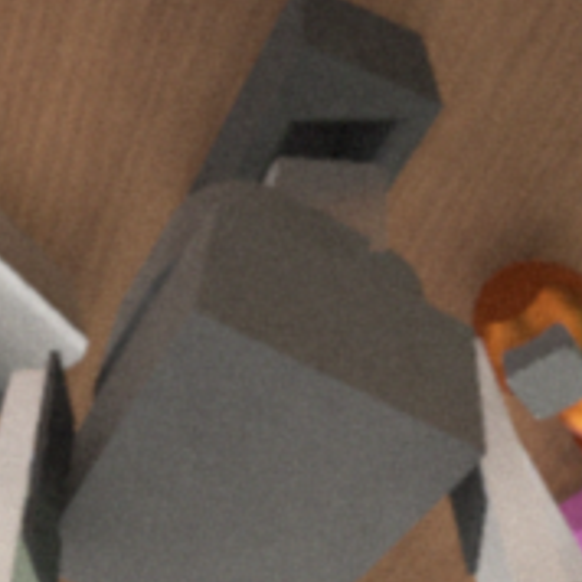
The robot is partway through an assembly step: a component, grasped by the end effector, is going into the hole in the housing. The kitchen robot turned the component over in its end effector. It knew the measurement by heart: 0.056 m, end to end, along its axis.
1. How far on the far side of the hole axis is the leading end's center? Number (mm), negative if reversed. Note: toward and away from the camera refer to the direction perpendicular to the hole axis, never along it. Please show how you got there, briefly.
Leading end at (278, 230), hole at (300, 201)
Gap along the axis ≈ 11.6 mm
Pushed straight in, it lands at (277, 188)
Its miss has a component of 14.5 px to the near side
Scale that way ≈ 5.31 px/mm
Offset = 14.5 / 5.31 = 2.7 mm
=> -2.7
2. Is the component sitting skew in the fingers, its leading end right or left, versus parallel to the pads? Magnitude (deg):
right, 7°
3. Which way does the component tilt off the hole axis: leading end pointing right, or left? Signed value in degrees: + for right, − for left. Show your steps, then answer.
Leading end at (278, 230)
50 mm back along its center line: (245, 474)
If it were straight, that would be at (285, 487)
The difference has a component of 39.0 px left
At about 8.96 px/mm, that's 39.0 / 8.96 = 4.4 mm
Its rear end leans asin(4.4 / 50) = 5° that way, so its leading end points right
=> +5
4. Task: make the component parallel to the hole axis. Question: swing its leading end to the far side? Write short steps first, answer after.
Leading end at (278, 230)
50 mm back along its center line: (245, 474)
If it were straight, that would be at (285, 487)
The difference has a component of 13.6 px to the near side
At about 5.93 px/mm, that's 13.6 / 5.93 = 2.3 mm
Its rear end leans asin(2.3 / 50) = 3° that way, so its leading end points to the far side
=> no
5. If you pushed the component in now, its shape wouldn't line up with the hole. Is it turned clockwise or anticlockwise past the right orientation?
It's turned clockwise past it.
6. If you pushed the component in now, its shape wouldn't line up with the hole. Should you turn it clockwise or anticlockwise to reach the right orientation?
Turn it anticlockwise.
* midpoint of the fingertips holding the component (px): (247, 372)
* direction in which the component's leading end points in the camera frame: [0.04, -0.68, 0.73]
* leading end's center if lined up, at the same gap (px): (303, 244)
